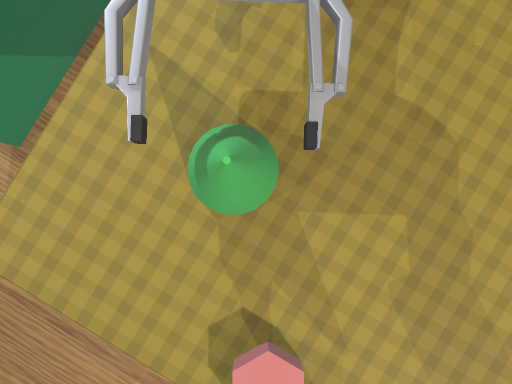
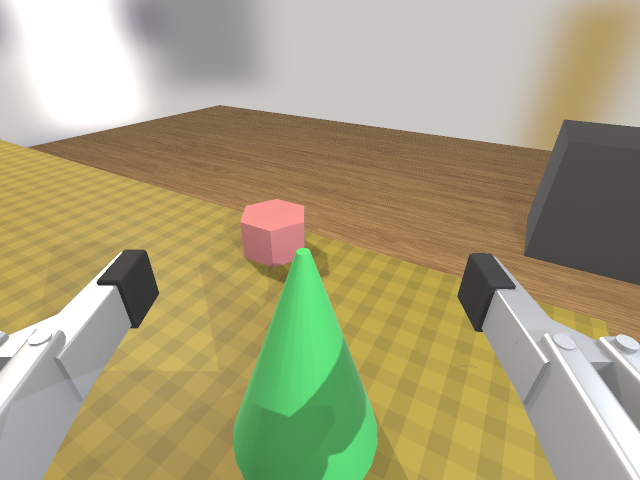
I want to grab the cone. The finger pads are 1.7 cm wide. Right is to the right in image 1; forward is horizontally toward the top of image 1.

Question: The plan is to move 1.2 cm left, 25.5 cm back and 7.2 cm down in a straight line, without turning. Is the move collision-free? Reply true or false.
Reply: false
